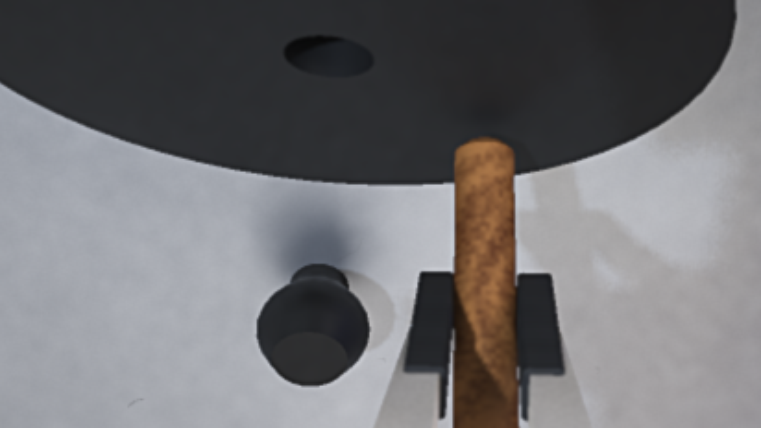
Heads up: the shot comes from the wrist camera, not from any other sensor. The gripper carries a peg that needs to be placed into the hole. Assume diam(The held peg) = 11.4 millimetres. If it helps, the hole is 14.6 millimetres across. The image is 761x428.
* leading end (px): (484,146)
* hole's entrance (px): (329,57)
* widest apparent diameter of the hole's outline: 91 px
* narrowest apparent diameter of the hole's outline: 41 px
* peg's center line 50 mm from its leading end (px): (485,413)
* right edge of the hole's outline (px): (374,60)
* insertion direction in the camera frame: [0.02, -0.94, 0.33]
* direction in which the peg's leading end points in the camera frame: [0.00, -0.93, 0.38]
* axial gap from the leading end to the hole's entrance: 4.0 mm
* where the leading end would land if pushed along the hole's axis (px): (484,127)
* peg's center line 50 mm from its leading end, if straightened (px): (479,414)
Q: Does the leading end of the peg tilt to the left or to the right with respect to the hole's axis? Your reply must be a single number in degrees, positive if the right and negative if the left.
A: -1
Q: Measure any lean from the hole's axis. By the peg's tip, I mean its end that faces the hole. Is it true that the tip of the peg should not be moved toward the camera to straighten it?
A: No
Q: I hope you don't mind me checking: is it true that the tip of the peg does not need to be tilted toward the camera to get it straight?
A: No
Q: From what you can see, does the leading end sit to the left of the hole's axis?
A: no
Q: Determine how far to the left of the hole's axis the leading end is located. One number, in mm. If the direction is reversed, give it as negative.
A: -28.0
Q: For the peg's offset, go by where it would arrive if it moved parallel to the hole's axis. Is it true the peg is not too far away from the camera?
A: No
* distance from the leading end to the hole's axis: 37.9 mm
